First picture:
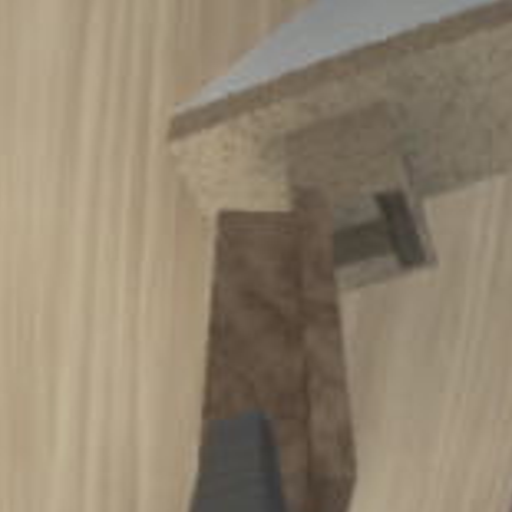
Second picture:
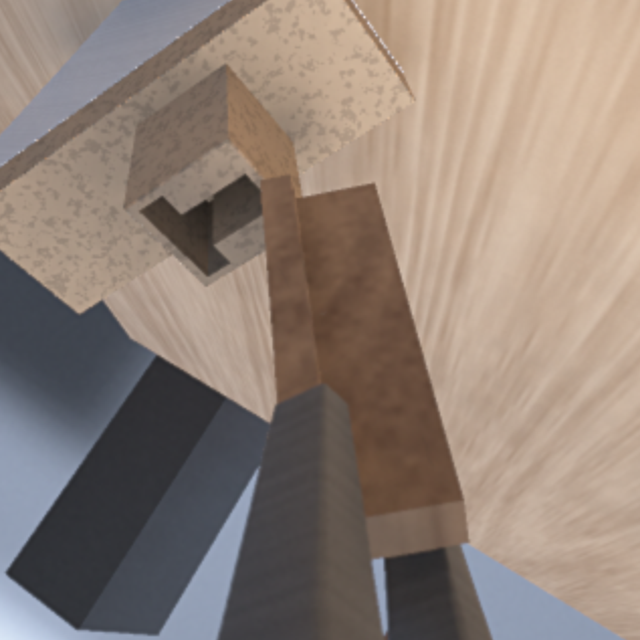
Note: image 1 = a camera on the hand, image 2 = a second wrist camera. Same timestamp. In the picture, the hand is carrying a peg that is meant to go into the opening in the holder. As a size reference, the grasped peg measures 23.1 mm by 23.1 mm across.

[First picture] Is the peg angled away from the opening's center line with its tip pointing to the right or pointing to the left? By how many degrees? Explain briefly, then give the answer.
Tip at [269, 230]
50 mm back along its center line: [271, 401]
If it were straight, that would be at [268, 405]
The difference has a component of 3.9 px to the right
At about 5.73 px/mm, that's 3.9 / 5.73 = 0.7 mm
Its back end leans asin(0.7 / 50) = 1° that way, so its tip points to the left
Final answer: Left, 1°

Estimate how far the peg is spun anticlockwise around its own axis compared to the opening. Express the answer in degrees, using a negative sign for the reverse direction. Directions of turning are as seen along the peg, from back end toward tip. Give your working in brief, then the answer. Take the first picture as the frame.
Across its tip, its midline runs from [217, 229] to [320, 231]
Matched to the opening, that would run from [222, 245] to [317, 214]
So it's rolled about 24° clockwise
Final answer: -24

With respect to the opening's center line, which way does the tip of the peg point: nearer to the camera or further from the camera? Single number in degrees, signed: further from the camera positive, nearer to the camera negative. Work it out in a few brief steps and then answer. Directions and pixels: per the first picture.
Tip at [269, 230]
50 mm back along its center line: [271, 401]
If it were straight, that would be at [268, 405]
The difference has a component of 3.1 px nearer to the camera
At about 3.61 px/mm, that's 3.1 / 3.61 = 0.9 mm
Its back end leans asin(0.9 / 50) = 1° that way, so its tip points further from the camera
Final answer: +1

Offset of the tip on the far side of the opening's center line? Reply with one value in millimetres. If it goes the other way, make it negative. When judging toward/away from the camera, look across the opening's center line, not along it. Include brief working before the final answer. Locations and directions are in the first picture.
The first picture: tip at [269, 230], opening at [366, 240]
The second picture: tip at [324, 212], opening at [216, 218]
Let g be the gap along the axis, d the offset away from the first picture's camera, and s the offset to the right in the first picture
s ≈ -22.0 mm
In the first picture it looks -6.0 mm out along the axis: 0.63 g + 0.77 d + 0.08 s = -6.0
In the second picture it looks -0.9 mm out along the axis: 0.59 g - 0.75 d + 0.3 s = -0.9
Solving: g = 1.3 mm, d = -6.6 mm
Final answer: -6.6
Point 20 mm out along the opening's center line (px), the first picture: [376, 300]
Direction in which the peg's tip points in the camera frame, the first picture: [0.06, -0.59, 0.81]
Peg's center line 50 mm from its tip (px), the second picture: [358, 399]
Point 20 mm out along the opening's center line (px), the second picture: [217, 279]
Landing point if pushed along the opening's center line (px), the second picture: [324, 209]
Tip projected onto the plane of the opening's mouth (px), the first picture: [269, 226]
